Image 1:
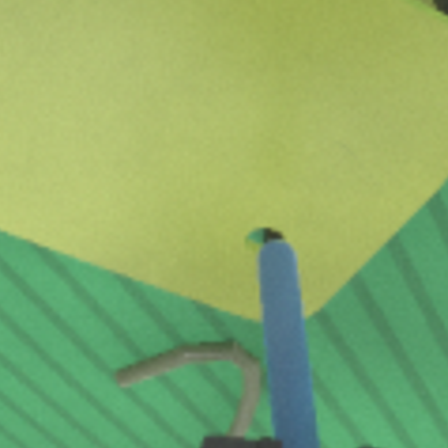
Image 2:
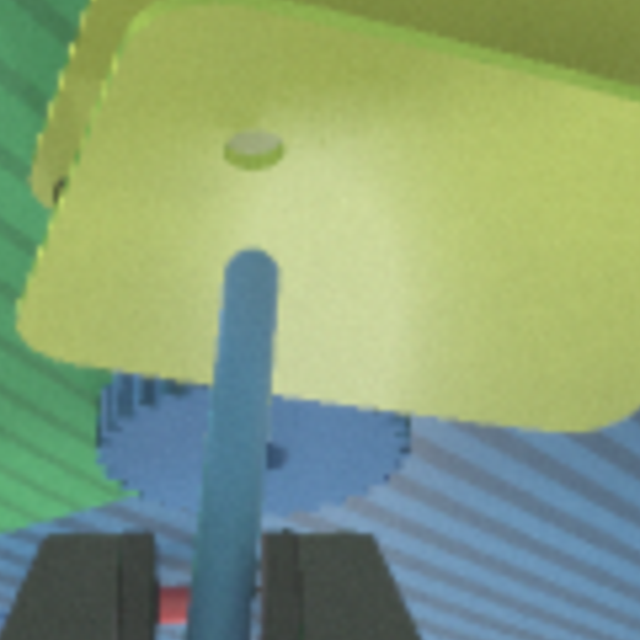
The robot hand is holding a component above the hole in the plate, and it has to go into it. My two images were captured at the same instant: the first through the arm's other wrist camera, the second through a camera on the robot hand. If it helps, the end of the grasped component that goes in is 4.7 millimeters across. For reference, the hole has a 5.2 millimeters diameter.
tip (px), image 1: [275, 244]
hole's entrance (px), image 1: [265, 241]
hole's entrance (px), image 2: [254, 150]
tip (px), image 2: [253, 253]
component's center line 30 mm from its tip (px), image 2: [222, 588]
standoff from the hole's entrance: 5.9 mm
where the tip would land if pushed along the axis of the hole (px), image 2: [251, 197]
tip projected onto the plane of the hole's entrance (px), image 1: [275, 207]

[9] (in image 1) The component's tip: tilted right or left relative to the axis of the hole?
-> left

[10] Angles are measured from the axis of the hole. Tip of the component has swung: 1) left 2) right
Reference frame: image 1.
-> 1

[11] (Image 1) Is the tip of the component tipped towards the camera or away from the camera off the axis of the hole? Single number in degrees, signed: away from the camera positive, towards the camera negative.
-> -2

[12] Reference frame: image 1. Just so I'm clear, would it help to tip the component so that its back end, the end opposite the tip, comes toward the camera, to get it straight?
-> Yes

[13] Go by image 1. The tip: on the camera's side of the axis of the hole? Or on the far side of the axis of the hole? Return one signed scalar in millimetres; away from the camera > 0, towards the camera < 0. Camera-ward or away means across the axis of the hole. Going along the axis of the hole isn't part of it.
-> -6.3

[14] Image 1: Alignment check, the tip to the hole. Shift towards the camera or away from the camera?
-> away
